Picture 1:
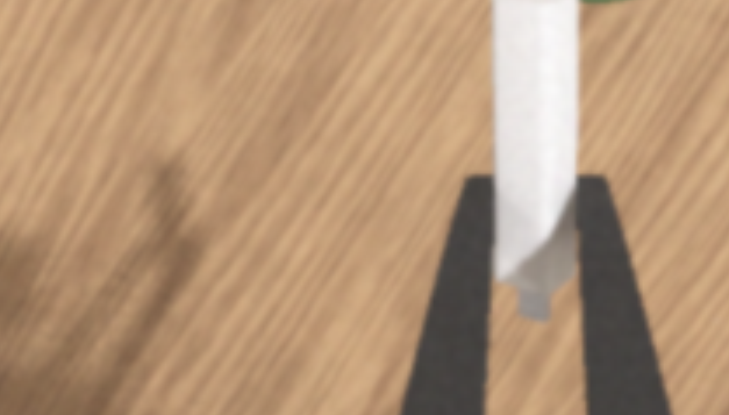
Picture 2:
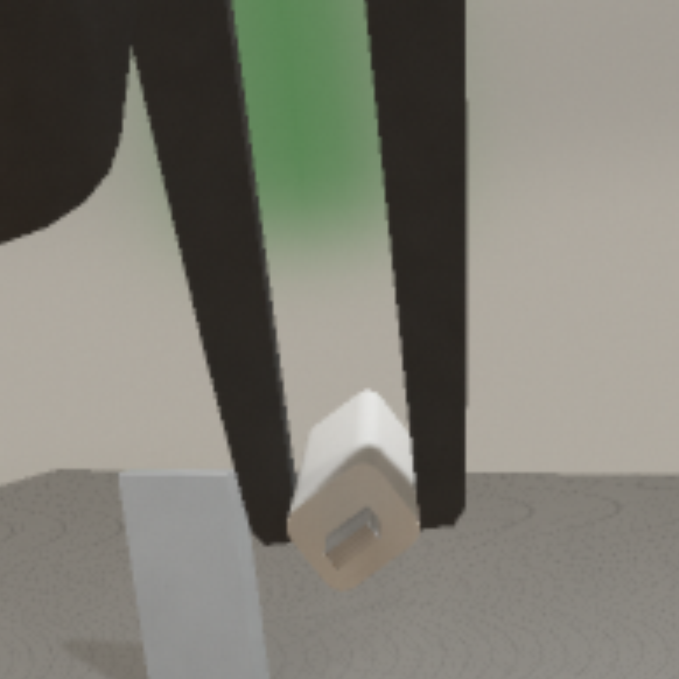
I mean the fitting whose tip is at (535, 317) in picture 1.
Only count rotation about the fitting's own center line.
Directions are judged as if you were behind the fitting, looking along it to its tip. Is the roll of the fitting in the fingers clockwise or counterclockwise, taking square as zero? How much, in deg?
31° clockwise
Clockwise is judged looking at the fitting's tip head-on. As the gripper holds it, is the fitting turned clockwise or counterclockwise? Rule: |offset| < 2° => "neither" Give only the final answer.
Counterclockwise
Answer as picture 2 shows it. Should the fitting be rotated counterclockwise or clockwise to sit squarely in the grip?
Clockwise
